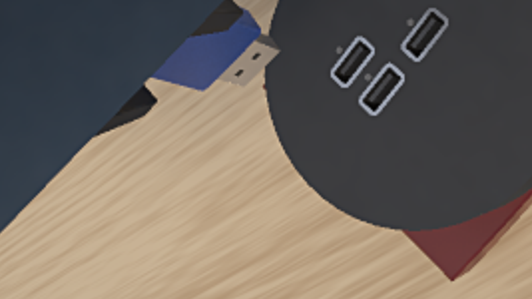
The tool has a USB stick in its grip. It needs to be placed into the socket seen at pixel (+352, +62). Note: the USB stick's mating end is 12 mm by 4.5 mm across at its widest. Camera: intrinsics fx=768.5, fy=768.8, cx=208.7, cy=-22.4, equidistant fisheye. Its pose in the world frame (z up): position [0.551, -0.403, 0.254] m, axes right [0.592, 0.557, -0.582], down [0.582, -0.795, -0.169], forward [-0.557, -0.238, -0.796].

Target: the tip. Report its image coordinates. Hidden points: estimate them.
(257, 62)

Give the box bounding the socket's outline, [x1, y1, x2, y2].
[333, 39, 372, 85]

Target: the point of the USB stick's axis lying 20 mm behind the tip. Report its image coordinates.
(202, 43)

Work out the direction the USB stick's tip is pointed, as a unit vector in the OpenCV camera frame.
[0.60, 0.27, 0.75]

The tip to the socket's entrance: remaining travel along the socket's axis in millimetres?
57.9 mm

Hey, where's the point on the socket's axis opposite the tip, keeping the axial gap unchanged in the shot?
(242, 42)

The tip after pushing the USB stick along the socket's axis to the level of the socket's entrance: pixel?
(365, 77)

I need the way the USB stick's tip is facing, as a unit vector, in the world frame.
[0.09, -0.06, -0.99]

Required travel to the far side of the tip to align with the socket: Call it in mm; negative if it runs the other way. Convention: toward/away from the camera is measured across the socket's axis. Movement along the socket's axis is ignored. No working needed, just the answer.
+4.7

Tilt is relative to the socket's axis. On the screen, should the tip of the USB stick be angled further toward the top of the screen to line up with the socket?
Yes

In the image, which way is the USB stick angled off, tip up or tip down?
Tip down

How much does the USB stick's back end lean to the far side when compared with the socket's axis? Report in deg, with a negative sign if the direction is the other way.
+3

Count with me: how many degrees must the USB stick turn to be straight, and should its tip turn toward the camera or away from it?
3 degrees, away from the camera.

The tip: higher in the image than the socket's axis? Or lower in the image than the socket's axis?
lower

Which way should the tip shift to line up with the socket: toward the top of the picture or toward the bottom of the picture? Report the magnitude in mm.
up, 3.8 mm
